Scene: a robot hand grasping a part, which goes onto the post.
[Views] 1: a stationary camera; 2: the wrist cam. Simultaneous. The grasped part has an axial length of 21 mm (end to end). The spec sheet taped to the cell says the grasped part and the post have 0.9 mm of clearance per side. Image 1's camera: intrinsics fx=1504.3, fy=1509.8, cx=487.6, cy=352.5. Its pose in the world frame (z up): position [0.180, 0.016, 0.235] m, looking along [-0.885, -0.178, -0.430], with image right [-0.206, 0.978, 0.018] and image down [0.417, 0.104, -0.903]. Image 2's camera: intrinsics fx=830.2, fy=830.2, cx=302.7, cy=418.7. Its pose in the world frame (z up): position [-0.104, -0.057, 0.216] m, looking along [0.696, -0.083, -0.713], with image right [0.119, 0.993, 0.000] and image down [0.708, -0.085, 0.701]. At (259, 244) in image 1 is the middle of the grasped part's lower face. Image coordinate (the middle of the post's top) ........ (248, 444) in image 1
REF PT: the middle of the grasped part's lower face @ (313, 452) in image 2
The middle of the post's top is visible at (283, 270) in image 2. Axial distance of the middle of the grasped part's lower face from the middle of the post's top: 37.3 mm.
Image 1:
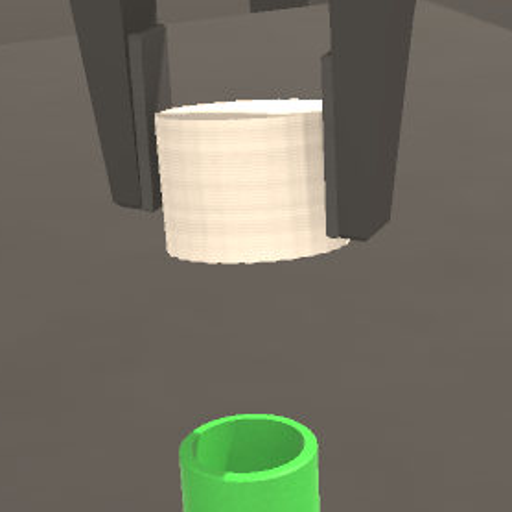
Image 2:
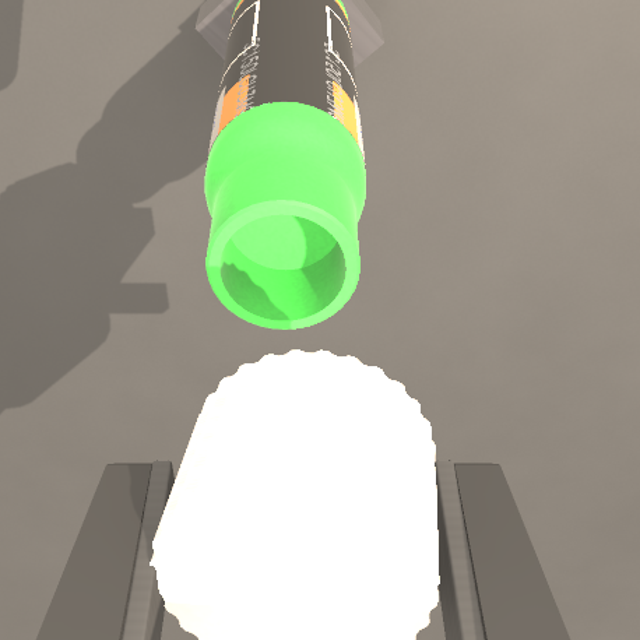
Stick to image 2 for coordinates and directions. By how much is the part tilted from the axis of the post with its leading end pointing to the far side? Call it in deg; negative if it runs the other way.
9
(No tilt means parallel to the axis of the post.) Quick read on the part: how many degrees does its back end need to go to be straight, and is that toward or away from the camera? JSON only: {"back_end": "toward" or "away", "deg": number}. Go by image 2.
{"back_end": "away", "deg": 9}
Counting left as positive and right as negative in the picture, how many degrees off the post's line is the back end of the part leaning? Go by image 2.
6°
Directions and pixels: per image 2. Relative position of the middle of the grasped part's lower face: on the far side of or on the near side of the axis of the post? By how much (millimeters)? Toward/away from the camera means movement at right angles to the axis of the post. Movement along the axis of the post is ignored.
far side, 0.5 mm
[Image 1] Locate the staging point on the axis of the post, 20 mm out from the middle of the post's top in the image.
(242, 338)
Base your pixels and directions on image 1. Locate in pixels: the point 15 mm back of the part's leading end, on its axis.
(252, 149)
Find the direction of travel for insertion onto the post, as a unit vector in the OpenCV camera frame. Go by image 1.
[-0.02, 0.90, 0.43]
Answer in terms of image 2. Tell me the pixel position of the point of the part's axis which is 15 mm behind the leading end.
(299, 540)
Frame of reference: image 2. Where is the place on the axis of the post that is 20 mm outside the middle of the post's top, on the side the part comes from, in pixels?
(280, 356)
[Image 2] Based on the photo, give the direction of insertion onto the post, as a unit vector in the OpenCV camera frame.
[0.00, -0.70, 0.71]
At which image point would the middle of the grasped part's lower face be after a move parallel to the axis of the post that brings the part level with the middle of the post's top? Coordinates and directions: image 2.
(311, 273)
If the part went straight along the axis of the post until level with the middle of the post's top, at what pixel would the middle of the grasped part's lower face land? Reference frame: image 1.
(269, 450)
